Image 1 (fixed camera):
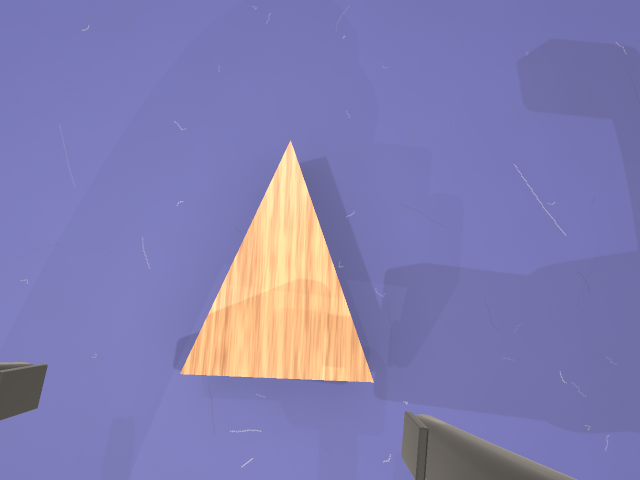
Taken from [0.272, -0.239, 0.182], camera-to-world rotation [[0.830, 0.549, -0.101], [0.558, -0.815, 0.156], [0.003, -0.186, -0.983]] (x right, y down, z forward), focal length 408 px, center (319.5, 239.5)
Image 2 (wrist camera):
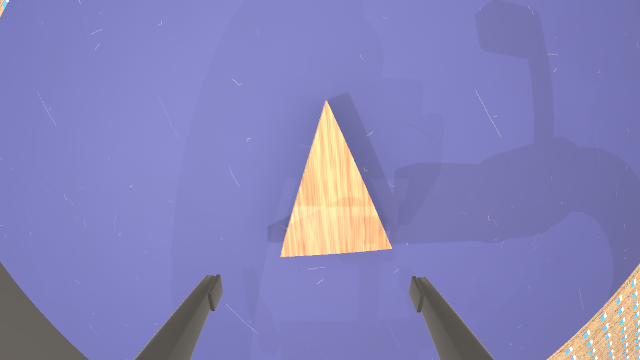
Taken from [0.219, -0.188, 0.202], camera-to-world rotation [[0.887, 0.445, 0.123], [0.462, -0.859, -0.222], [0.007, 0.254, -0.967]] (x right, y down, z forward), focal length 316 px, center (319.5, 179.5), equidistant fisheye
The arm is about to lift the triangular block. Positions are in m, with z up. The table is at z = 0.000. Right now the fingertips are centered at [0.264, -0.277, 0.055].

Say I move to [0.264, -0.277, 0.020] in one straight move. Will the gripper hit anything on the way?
No

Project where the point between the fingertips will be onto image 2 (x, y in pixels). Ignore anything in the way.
[316, 257]

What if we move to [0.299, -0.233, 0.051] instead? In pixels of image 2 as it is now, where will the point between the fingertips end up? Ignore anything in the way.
[410, 246]

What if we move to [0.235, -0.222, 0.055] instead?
[316, 178]
